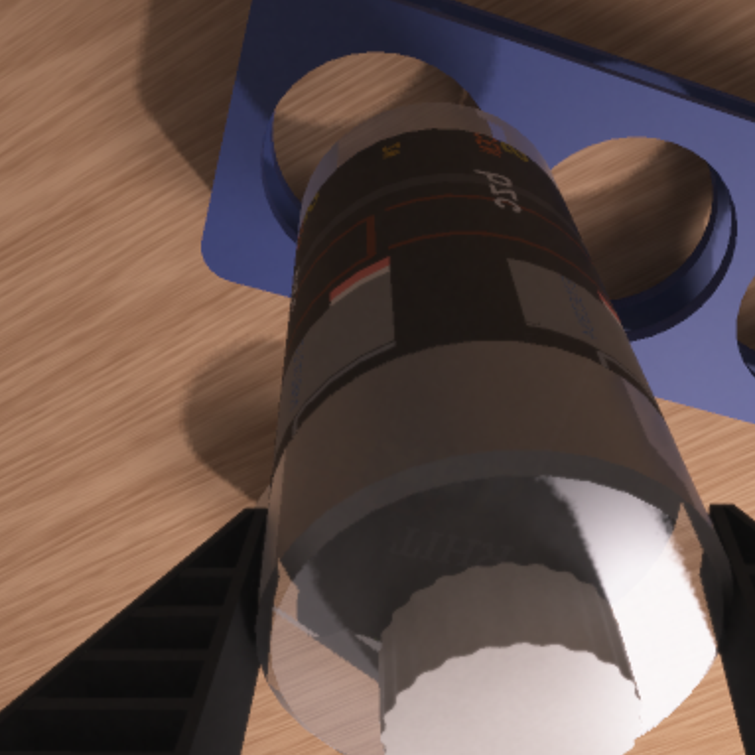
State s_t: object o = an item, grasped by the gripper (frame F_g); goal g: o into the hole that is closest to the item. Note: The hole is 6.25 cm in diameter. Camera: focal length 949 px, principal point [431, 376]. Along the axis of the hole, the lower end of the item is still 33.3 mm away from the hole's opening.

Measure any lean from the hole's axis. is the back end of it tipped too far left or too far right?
right
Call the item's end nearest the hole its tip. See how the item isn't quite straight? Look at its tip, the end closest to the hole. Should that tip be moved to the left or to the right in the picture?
Right
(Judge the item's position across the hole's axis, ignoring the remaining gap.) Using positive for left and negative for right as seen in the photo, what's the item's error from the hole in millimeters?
-13.2 mm
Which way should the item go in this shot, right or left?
It should go left.
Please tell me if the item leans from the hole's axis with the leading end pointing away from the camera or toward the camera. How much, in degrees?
Toward, 1°
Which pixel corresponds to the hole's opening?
[379, 173]
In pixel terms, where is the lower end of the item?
[431, 228]
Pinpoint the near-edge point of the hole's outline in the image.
[381, 52]
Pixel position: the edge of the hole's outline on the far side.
[378, 279]
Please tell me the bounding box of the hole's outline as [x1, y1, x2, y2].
[260, 52, 497, 278]
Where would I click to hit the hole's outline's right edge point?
[497, 177]
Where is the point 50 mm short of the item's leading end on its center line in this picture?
[449, 340]
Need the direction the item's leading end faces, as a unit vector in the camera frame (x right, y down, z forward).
[-0.07, -0.56, 0.83]
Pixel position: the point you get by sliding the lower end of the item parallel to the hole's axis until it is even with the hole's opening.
[429, 176]
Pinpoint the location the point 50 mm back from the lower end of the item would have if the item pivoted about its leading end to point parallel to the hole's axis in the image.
[434, 337]
